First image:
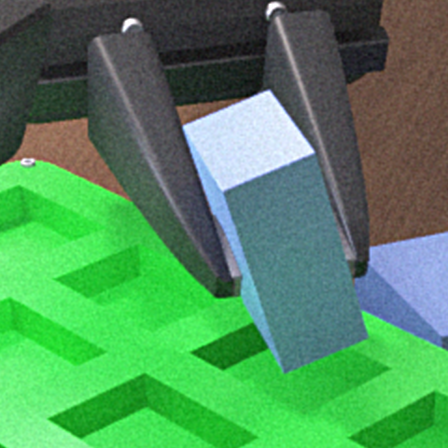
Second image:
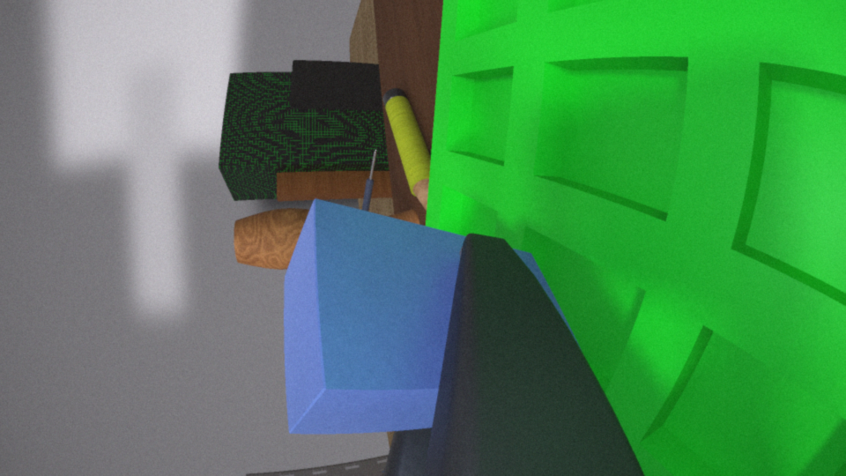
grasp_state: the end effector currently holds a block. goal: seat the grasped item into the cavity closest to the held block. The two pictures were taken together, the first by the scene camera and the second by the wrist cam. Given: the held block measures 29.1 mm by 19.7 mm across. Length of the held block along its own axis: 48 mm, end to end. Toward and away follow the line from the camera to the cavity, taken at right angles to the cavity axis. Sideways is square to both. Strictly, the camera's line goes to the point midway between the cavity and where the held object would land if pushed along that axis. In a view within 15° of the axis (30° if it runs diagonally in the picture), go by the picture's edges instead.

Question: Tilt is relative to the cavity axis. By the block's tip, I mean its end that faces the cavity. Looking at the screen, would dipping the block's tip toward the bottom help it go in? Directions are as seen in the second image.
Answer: No

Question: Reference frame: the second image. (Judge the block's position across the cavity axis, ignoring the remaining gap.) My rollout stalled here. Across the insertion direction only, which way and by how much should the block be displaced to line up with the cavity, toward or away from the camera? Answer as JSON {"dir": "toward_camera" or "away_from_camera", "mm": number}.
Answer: {"dir": "toward_camera", "mm": 3}

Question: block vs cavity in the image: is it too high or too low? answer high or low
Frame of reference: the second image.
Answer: low

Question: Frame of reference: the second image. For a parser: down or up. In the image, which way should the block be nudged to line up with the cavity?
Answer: up

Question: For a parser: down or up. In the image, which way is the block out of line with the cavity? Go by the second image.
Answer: down

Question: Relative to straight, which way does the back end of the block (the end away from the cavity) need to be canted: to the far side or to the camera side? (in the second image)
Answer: Far side

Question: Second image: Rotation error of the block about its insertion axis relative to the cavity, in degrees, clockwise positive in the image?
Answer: +26.4

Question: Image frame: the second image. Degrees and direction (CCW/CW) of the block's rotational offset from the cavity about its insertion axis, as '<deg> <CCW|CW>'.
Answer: 26.4 CW
